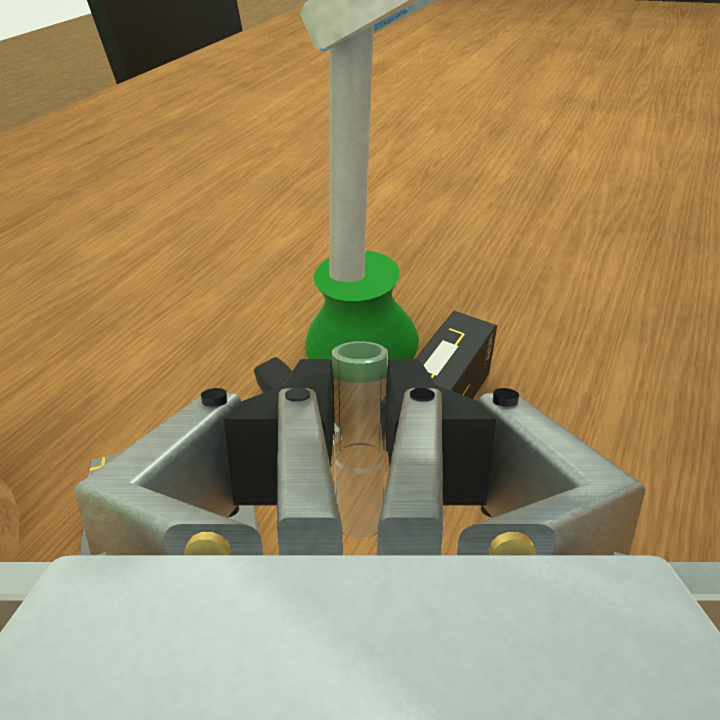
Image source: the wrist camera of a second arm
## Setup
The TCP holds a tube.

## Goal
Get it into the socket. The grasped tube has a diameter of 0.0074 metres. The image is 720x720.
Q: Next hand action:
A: Swing the tube's rear end 9° farther from the camera, pivoting on its tip. Move the tube 0.0027 m right and 0.0021 m closer to the camera. Then guide it straight in.
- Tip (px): (346, 274)
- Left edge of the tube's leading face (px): (329, 274)
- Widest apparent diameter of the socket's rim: 44 px
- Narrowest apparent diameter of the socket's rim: 16 px
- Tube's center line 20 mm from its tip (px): (348, 176)
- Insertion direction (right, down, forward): [0.00, 0.92, 0.39]
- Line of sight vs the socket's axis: 68°
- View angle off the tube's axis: 68°
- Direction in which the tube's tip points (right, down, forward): [-0.03, 0.85, 0.52]
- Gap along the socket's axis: 0.0164 m
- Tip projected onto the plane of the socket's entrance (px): (347, 347)
